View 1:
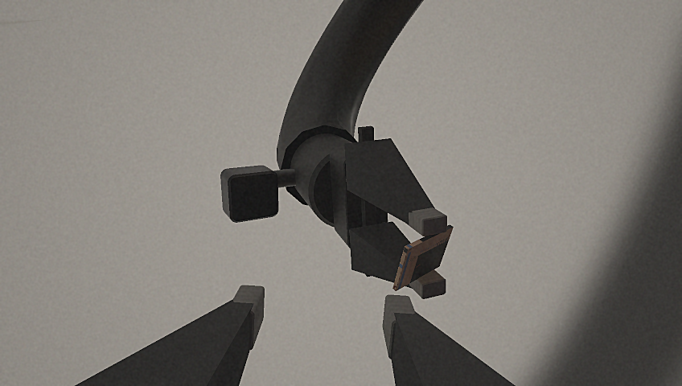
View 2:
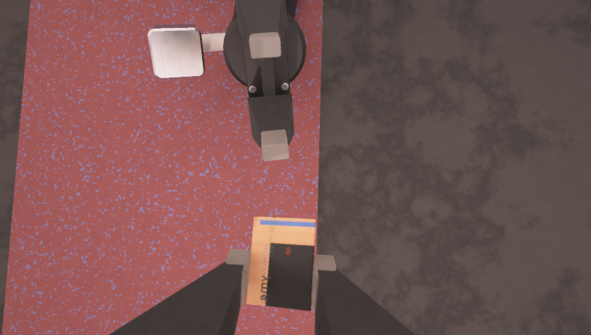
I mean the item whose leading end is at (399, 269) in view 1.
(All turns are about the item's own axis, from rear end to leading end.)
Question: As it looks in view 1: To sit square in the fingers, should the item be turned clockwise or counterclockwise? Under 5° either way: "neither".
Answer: counterclockwise
